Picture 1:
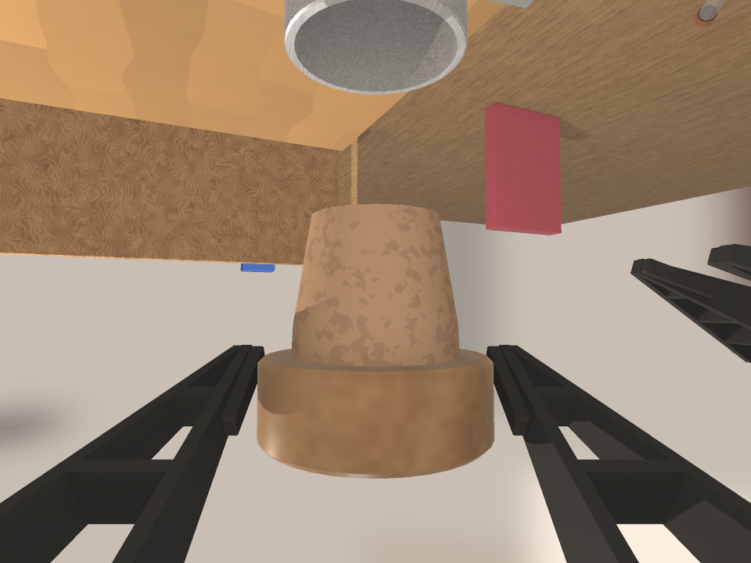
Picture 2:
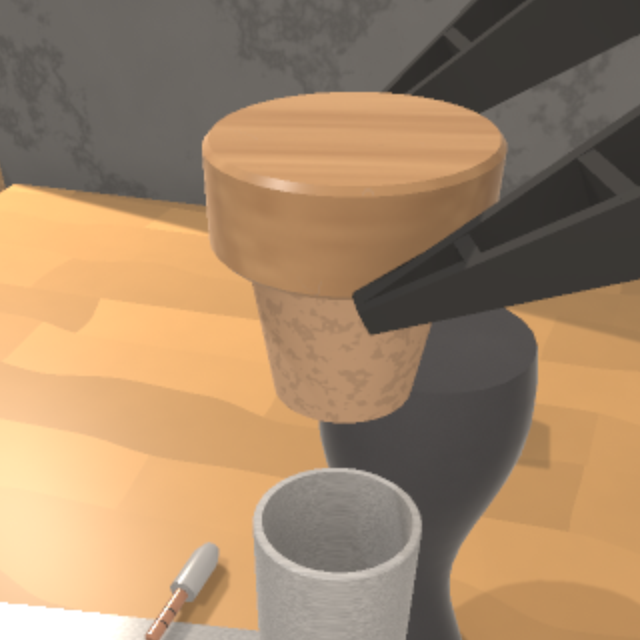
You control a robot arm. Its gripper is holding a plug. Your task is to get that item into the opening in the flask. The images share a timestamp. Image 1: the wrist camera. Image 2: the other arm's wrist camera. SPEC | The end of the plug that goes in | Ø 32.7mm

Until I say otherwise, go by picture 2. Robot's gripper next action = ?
It's lined up and straight, so guide it straight in.
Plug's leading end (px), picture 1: (375, 217)
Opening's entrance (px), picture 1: (375, 53)
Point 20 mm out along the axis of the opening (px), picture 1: (375, 148)
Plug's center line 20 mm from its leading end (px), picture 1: (375, 316)
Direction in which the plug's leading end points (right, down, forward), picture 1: [0.00, -1.00, 0.05]
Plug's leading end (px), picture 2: (342, 383)
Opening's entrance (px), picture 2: (337, 518)
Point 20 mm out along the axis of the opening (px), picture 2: (340, 445)
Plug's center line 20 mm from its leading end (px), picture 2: (346, 282)
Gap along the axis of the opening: 34.4 mm
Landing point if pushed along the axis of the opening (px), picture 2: (336, 518)
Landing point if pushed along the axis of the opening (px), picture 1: (375, 53)
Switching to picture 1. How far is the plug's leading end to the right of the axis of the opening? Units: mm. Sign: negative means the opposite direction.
0.0
